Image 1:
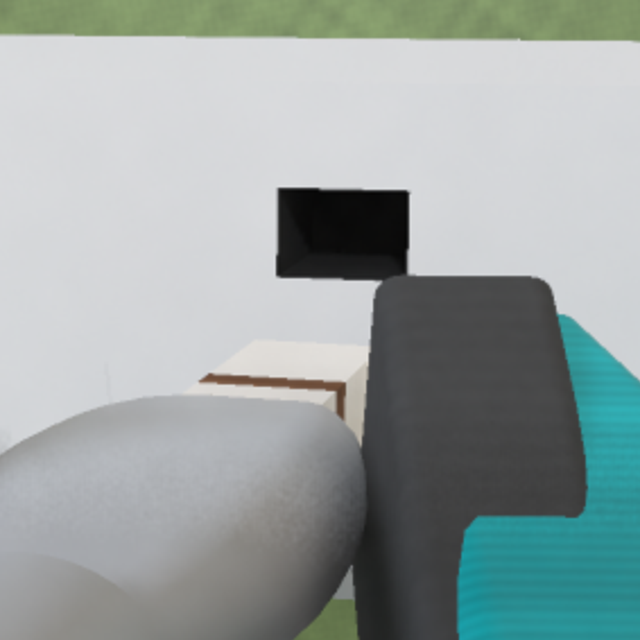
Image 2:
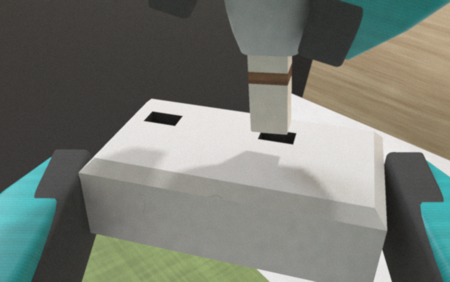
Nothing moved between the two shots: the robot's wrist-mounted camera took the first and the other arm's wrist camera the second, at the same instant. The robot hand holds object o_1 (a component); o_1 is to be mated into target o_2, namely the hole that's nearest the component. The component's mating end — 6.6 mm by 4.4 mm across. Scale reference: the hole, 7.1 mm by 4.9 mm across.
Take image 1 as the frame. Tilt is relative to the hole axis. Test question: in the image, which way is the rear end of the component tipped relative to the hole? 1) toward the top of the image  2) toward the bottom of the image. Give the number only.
2
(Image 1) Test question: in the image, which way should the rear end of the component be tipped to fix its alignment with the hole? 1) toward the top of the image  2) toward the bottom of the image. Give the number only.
1
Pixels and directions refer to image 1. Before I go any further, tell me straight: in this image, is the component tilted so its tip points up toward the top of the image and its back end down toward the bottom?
Yes
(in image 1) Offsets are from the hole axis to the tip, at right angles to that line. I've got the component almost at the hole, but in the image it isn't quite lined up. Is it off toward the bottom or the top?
bottom
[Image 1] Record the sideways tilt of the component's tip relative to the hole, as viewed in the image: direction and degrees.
Right, 5°
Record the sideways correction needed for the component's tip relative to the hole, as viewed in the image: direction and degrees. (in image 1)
Left, 5°
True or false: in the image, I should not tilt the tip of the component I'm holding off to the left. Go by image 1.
False
